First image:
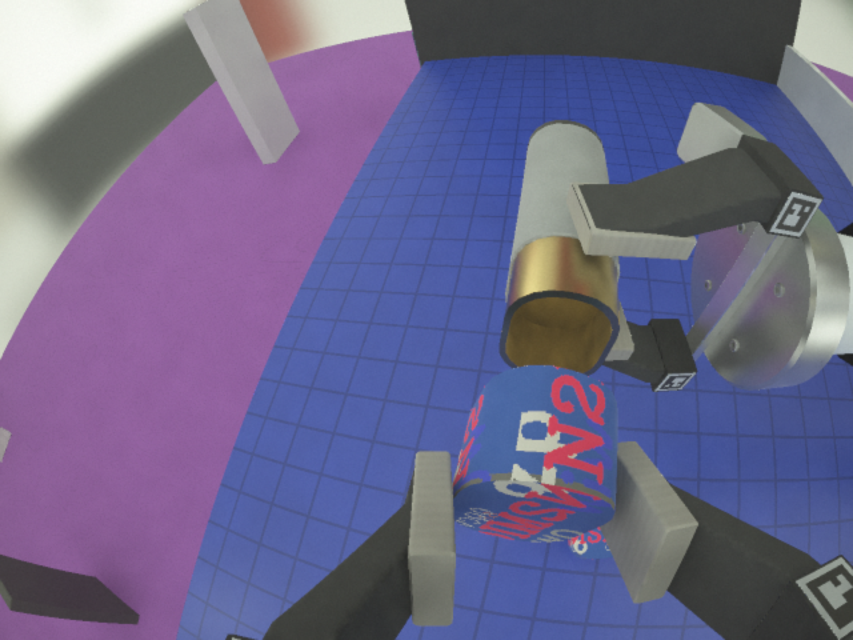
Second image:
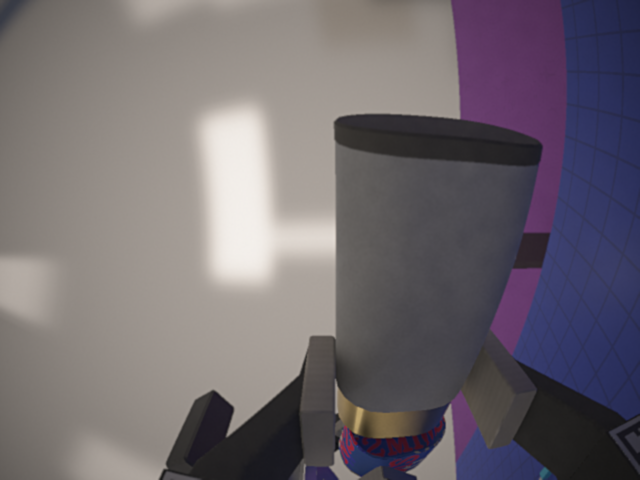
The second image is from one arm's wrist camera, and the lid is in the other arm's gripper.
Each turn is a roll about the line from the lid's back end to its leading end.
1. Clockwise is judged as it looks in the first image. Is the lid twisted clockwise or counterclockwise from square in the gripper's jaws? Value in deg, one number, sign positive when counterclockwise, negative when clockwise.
-12
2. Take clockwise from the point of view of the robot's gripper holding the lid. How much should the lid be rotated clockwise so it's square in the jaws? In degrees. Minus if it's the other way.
-12
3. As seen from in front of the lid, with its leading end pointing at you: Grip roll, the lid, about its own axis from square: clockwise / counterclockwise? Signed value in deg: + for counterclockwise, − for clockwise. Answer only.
12
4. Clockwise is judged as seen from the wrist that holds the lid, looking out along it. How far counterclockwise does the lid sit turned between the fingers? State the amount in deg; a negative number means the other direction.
-12
